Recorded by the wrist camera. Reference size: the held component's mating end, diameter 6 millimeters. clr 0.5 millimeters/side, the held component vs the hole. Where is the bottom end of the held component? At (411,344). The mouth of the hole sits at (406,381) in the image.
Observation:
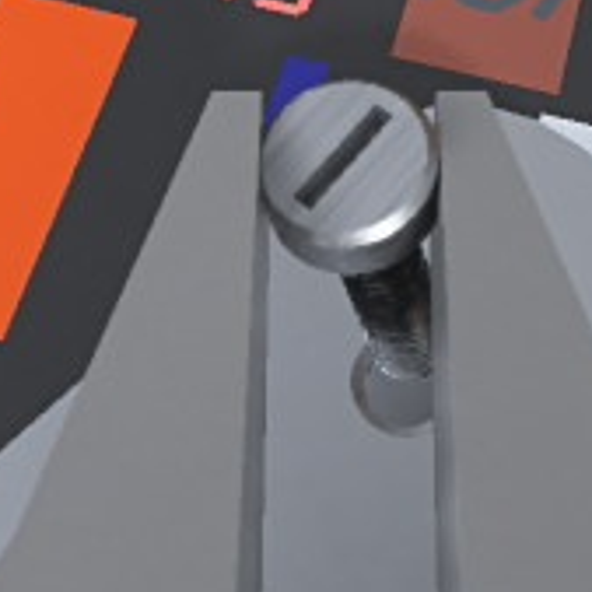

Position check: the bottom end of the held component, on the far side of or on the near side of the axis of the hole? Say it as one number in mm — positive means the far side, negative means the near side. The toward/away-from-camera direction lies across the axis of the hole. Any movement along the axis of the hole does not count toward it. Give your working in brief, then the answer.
Tip at (411,344), hole at (406,381)
Gap along the axis ≈ 16.4 mm
Pushed straight in, it lands at (405,426)
Its miss has a component of 44.6 px to the near side
Scale that way ≈ 11.86 px/mm
Offset = 44.6 / 11.86 = 3.8 mm
Final answer: -3.8
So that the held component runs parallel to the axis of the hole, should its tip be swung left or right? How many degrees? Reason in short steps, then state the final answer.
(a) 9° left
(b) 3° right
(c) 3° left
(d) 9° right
Tip at (411,344)
20 mm back along its center line: (368,224)
If it were straight, that would be at (420,219)
The difference has a component of 51.4 px left
At about 15.49 px/mm, that's 51.4 / 15.49 = 3.3 mm
Its rear end leans asin(3.3 / 20) = 9° that way, so its tip points right
Final answer: a
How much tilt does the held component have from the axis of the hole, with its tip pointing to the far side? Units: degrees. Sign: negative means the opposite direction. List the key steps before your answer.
Tip at (411,344)
20 mm back along its center line: (368,224)
If it were straight, that would be at (420,219)
The difference has a component of 7.8 px to the near side
At about 14.06 px/mm, that's 7.8 / 14.06 = 0.6 mm
Its rear end leans asin(0.6 / 20) = 2° that way, so its tip points to the far side
Final answer: 2
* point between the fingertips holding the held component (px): (349,139)
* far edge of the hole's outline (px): (409,341)
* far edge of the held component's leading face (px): (413,307)
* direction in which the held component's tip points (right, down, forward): [0.17, 0.60, 0.78]
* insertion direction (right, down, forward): [0.00, 0.62, 0.79]
